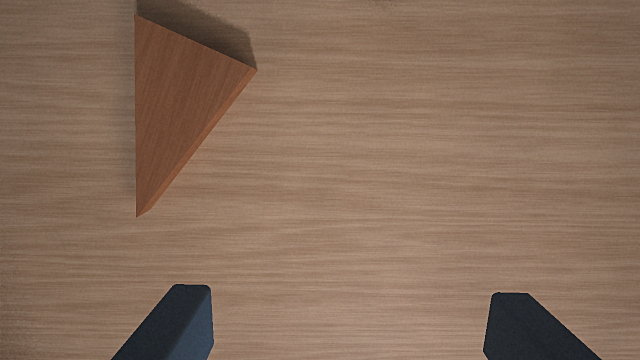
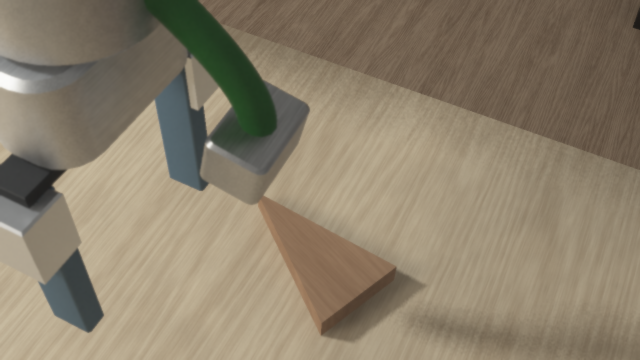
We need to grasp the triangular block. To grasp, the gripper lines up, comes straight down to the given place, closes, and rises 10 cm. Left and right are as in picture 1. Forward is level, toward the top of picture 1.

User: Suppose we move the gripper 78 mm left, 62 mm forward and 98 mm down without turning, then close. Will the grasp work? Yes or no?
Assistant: Yes

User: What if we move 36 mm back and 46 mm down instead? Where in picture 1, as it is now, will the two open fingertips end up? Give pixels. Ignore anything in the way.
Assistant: (252, 320) and (426, 324)

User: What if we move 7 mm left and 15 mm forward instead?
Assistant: (185, 268) and (468, 275)

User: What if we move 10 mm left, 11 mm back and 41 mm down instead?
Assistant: (223, 276) and (410, 281)
